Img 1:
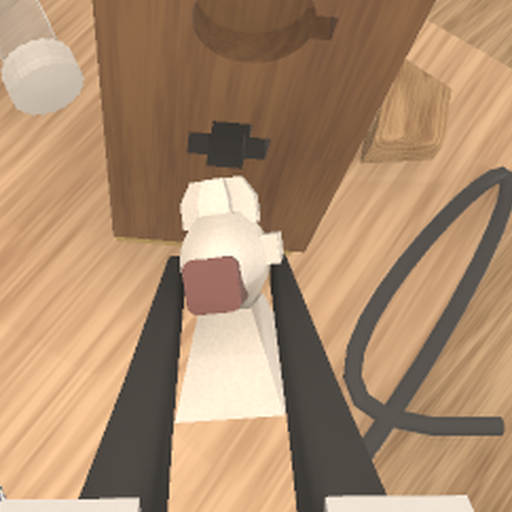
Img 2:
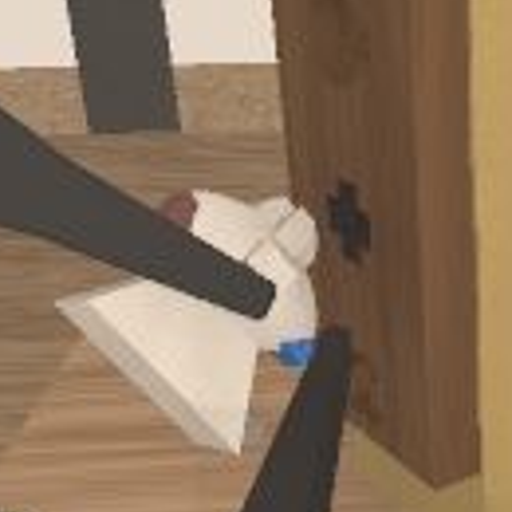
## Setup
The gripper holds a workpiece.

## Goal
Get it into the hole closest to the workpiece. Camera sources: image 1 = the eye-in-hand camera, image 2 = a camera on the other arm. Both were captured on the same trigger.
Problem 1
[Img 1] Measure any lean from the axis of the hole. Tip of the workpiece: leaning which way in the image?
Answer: Left
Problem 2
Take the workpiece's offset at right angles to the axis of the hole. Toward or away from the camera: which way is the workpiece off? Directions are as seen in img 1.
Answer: Toward the camera
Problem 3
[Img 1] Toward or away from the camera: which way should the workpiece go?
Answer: Away from the camera
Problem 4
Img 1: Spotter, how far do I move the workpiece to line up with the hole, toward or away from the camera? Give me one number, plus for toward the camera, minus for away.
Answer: -4 mm
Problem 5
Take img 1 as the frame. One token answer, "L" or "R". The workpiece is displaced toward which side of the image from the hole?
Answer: L
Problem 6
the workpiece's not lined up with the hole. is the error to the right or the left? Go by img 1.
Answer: to the left
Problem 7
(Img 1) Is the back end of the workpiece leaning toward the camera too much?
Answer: No
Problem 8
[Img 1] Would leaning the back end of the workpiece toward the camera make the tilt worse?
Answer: No
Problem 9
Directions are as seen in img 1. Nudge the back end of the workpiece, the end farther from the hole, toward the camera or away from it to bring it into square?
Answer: Toward the camera
